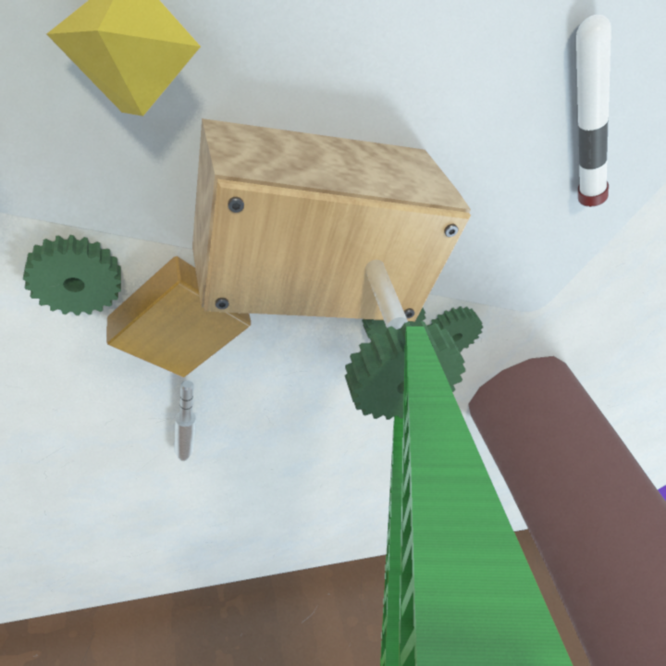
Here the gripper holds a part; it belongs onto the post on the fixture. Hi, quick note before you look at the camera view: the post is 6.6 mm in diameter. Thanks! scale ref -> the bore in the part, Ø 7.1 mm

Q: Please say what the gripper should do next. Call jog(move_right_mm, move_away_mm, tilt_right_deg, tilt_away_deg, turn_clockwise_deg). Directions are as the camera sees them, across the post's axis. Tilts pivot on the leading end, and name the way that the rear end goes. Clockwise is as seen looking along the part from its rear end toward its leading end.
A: jog(3.4, 3.1, -2, 0, 0)
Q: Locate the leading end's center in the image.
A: (399, 361)
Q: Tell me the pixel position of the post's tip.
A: (397, 324)
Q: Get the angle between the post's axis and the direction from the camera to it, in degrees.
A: 50 deg
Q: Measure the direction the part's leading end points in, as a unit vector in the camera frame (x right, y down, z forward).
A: [-0.23, -0.73, 0.65]
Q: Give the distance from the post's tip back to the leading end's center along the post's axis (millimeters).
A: 15.3 mm
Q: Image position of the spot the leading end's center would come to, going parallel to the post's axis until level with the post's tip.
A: (384, 322)
